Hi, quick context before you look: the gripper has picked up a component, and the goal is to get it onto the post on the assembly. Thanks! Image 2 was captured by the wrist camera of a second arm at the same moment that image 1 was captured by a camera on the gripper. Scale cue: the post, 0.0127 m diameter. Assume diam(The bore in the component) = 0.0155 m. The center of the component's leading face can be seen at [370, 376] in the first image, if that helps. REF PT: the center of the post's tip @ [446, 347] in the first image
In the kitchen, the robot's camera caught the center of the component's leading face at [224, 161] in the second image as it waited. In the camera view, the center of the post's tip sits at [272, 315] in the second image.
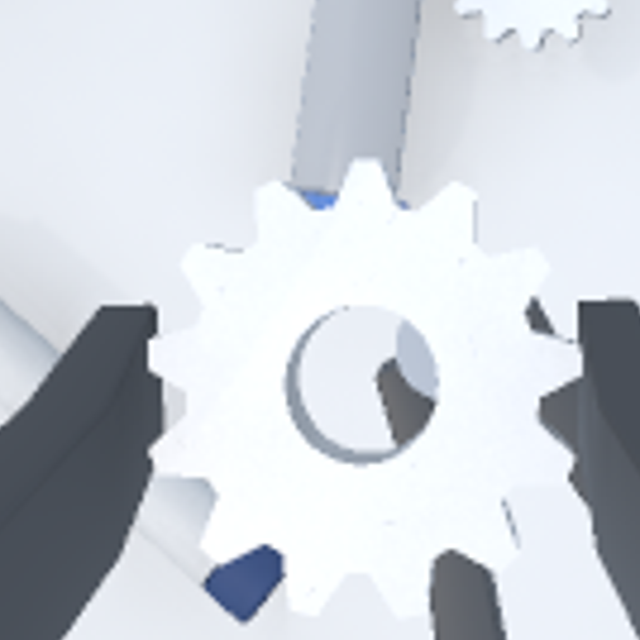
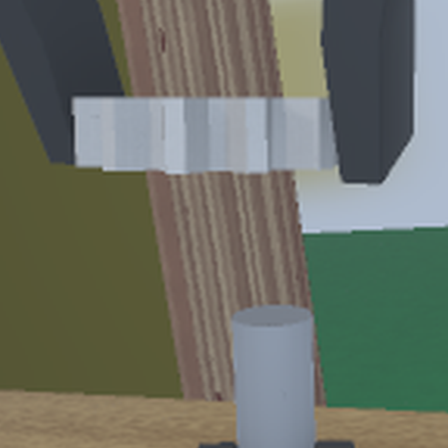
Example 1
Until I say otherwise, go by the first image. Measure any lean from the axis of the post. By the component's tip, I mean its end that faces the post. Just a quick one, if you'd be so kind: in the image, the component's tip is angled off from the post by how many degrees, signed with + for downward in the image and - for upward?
+2.4°
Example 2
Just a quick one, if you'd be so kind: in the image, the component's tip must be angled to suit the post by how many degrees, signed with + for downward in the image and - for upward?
-2.4°
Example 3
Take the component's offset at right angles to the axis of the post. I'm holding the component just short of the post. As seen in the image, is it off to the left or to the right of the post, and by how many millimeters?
To the left, 7.0 mm
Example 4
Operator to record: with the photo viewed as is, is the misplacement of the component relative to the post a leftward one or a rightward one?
Leftward
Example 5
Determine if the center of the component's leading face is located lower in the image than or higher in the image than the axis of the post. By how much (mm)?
lower, 0.8 mm
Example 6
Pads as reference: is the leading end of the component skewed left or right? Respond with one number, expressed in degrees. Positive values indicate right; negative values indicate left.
1.5
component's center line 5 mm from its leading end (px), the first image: [365, 380]
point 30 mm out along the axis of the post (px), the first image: [432, 375]
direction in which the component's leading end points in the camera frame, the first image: [0.06, 0.21, 0.98]
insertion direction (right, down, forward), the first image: [0.07, 0.17, 0.98]
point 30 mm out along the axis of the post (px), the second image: [265, 124]
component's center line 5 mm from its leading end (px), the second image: [223, 129]
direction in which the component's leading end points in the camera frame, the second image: [0.00, 0.99, 0.14]
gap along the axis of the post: 24.3 mm
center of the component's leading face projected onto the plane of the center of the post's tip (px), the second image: [230, 312]
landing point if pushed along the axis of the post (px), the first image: [390, 354]
